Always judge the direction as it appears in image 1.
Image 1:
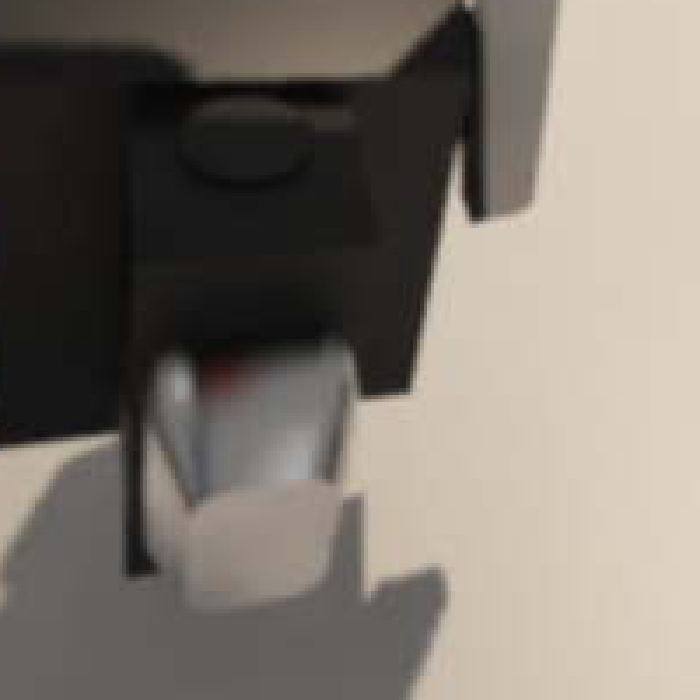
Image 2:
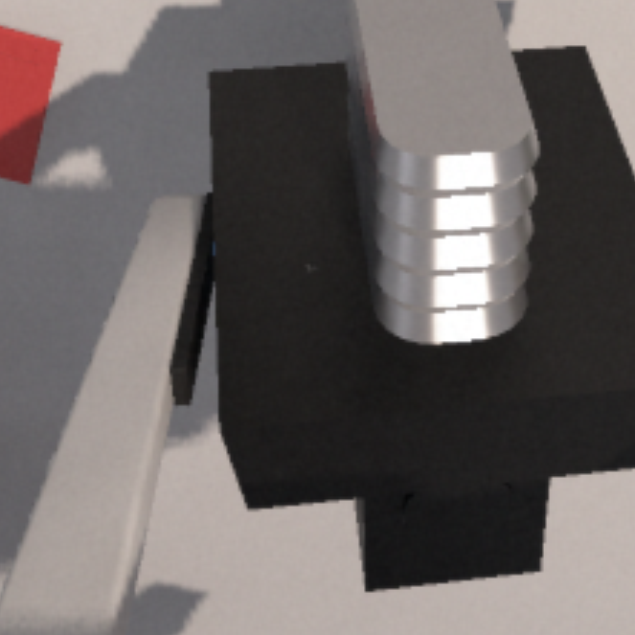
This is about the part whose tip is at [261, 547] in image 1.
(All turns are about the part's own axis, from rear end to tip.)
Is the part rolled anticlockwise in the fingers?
No
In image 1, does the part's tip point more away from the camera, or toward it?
Toward
